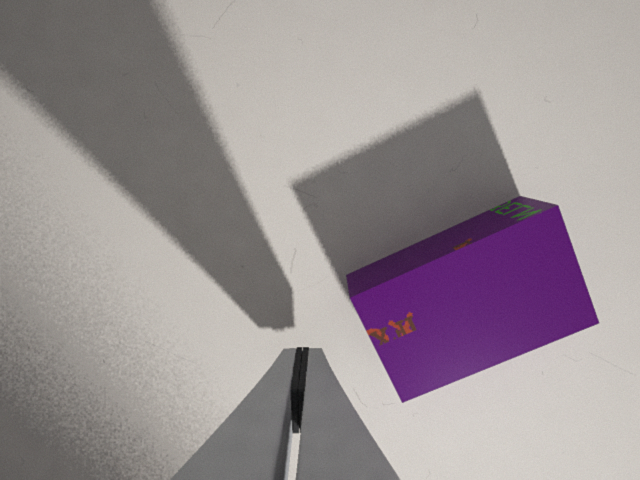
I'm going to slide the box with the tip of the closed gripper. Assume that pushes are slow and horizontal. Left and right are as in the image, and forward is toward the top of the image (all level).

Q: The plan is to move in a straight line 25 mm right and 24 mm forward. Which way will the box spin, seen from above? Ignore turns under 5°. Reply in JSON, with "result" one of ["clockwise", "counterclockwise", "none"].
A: {"result": "clockwise"}

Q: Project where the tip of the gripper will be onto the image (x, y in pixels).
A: (375, 303)

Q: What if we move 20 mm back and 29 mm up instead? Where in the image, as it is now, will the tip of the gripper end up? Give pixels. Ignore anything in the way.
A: (299, 478)

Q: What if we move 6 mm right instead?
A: (321, 365)
